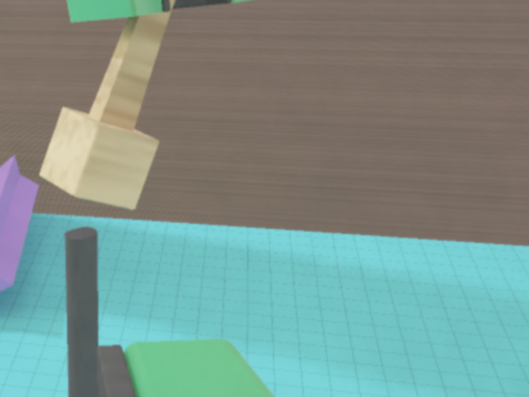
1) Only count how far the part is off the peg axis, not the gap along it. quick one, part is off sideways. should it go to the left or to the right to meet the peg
to the left
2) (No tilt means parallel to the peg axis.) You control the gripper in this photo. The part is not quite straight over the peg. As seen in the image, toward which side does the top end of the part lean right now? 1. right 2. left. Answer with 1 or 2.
1
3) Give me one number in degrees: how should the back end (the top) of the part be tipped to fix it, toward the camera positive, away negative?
+14°
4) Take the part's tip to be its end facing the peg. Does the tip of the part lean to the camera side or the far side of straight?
It leans to the camera side, by 14°.
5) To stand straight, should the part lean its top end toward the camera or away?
toward
